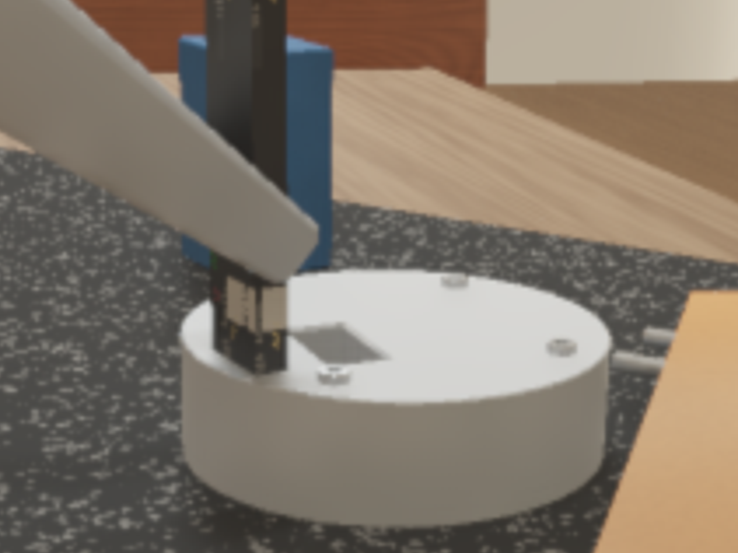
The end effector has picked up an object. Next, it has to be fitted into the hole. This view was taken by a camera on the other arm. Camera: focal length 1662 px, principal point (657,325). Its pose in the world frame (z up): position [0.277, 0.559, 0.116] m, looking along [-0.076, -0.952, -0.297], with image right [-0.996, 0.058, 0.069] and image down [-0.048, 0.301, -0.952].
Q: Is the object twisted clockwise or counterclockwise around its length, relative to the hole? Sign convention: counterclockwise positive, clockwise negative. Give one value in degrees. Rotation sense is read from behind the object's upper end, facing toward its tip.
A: 8
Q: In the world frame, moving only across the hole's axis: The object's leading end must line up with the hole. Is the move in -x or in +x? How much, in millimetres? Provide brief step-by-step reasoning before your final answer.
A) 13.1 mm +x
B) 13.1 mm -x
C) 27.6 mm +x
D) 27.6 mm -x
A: Move right ≈ 14.8 mm, along [-0.99, -0.15, 0.00]
Move away from the camera ≈ 10.4 mm, along [0.15, -0.99, 0.00]
x: 14.8 × -0.99 + 10.4 × 0.15 = -13.1 mm
Answer: B
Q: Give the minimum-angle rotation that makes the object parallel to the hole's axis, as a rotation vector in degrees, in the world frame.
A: [-1, -1, 0]
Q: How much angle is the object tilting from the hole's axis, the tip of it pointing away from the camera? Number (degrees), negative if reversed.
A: -1
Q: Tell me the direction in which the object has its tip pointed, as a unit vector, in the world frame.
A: [-0.01, 0.01, -1.00]
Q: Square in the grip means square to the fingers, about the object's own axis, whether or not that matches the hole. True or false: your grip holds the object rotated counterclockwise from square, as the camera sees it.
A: True
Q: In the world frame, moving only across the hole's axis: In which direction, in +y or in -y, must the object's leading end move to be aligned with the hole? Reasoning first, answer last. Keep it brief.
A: Move right ≈ 14.8 mm, along [-0.99, -0.15, 0.00]
Move away from the camera ≈ 10.4 mm, along [0.15, -0.99, 0.00]
y: 14.8 × -0.15 + 10.4 × -0.99 = -12.5 mm
Answer: -y
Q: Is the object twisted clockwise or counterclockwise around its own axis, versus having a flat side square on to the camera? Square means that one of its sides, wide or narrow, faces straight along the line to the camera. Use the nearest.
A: counterclockwise
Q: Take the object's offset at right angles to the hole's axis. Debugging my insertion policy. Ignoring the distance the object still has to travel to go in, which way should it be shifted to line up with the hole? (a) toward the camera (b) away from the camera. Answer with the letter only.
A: b
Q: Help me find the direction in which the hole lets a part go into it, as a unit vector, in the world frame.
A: [0.00, 0.00, -1.00]
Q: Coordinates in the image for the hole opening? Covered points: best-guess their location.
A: (337,343)
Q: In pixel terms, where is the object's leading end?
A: (249,360)
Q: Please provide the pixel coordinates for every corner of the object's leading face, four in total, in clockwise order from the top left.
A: (211,350), (244,345), (288,370), (255,376)
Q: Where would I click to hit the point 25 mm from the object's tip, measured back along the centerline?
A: (247,215)
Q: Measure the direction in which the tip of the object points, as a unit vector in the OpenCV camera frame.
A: [-0.06, 0.96, 0.28]
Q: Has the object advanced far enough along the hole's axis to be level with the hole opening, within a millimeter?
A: yes
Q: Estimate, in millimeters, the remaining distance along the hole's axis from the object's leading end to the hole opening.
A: 0.5 mm
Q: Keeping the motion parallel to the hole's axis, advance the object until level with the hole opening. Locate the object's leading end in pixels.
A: (249,363)
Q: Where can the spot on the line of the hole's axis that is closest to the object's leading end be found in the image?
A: (337,341)
